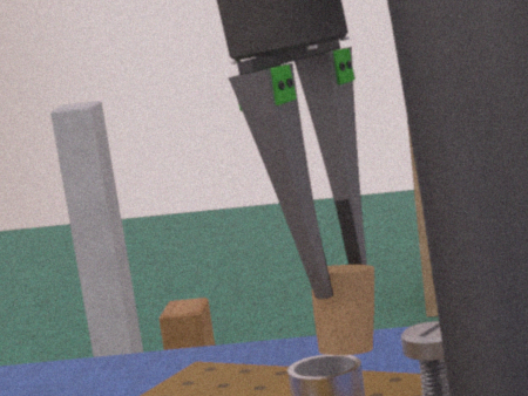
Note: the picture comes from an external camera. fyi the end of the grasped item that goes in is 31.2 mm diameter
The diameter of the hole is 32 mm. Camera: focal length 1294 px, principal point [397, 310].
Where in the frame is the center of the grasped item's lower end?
[345, 350]
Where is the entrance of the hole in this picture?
[324, 366]
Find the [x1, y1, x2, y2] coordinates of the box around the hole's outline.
[293, 355, 355, 376]
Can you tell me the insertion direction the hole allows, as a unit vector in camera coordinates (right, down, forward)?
[0.10, 0.95, 0.28]
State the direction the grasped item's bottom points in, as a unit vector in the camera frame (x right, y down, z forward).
[0.04, 0.99, 0.15]
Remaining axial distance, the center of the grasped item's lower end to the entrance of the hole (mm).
6.0 mm
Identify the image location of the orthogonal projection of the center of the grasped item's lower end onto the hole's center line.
[323, 355]
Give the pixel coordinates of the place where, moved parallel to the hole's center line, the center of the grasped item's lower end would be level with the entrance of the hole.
[347, 361]
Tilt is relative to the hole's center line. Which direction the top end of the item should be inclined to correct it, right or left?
It should be inclined to the left.
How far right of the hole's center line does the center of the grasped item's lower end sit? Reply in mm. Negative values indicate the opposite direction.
12.0
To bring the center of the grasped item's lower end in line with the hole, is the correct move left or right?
Left
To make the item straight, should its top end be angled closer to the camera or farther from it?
It should be angled closer to the camera.
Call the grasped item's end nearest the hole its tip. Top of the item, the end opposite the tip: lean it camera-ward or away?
Camera-ward
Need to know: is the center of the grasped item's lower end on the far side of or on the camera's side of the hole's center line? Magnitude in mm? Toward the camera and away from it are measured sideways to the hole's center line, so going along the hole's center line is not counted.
3.6 mm to the far side
